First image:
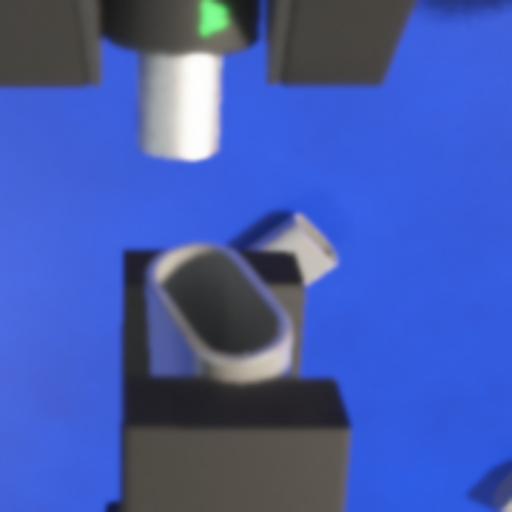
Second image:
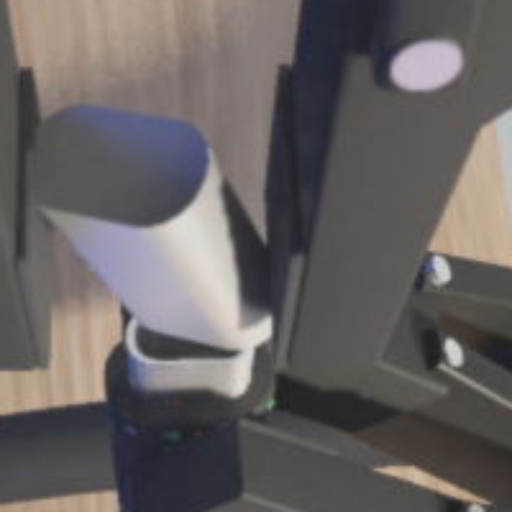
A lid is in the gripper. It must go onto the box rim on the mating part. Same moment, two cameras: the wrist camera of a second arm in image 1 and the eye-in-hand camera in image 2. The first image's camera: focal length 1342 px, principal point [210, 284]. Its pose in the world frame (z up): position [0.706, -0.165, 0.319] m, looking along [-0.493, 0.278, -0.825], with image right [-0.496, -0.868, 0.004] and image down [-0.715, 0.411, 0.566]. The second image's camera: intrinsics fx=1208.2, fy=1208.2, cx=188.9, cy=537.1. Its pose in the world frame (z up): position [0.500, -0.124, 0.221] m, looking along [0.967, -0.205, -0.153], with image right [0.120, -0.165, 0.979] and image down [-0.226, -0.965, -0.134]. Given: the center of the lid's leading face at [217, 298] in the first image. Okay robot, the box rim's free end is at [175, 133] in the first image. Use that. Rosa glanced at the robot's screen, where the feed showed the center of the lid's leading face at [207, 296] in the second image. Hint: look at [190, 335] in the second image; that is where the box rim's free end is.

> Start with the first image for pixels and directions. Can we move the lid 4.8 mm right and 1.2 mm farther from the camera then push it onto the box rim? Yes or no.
No. That move goes the wrong way. Swing the lid's back end 2.5° left and 20.2° closer to the camera, pivoting on its leading end. Twist it 24.4° counterclockwise, as seen from its back end. Move the lid 4.8 mm left and 1.2 mm farther from the camera. Then push it straight on.
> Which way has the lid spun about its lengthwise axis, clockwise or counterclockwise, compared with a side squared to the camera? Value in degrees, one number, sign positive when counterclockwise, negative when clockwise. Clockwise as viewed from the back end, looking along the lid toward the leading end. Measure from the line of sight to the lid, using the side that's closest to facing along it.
-27.5
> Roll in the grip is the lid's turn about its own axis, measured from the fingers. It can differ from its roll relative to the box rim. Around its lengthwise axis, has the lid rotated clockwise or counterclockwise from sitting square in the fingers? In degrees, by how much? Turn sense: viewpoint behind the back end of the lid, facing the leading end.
23.7° clockwise
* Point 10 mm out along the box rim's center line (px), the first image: [172, 228]
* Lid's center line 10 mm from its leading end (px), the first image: [217, 365]
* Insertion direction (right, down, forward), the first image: [0.04, -0.92, -0.39]
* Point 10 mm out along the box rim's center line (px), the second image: [191, 293]
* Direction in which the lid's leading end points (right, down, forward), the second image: [0.33, 0.25, 0.91]
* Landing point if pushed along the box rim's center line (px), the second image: [204, 369]
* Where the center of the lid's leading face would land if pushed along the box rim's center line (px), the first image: [224, 138]
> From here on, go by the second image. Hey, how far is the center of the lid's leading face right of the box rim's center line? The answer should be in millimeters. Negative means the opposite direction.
1.8
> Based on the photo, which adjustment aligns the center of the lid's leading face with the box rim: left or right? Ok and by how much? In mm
1.8 mm left
